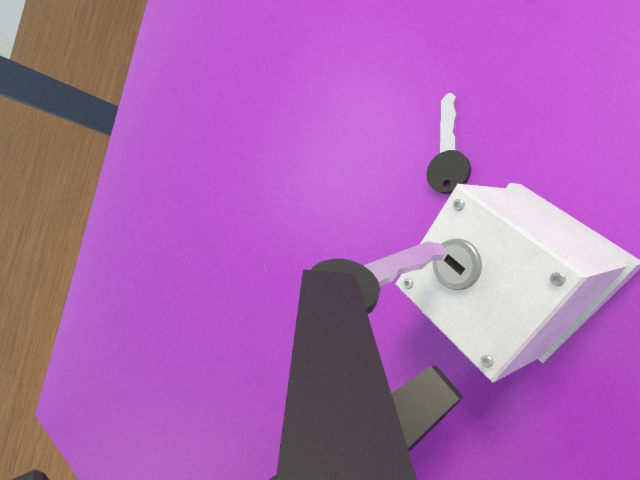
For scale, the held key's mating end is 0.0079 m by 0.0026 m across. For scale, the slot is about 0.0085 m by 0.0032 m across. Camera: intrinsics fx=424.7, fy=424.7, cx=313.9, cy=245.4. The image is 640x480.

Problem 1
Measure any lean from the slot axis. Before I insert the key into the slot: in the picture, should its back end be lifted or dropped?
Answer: Lifted
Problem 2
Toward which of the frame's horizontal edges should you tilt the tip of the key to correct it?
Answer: Toward the bottom edge
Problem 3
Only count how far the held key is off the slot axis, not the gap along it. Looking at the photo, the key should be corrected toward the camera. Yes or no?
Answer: No
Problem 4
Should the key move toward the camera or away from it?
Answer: away
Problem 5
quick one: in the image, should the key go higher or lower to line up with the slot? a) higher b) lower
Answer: b
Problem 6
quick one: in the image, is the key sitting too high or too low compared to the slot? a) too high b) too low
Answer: a
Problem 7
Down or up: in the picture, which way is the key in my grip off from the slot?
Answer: up
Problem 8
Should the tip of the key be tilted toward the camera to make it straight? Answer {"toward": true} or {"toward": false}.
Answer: {"toward": false}
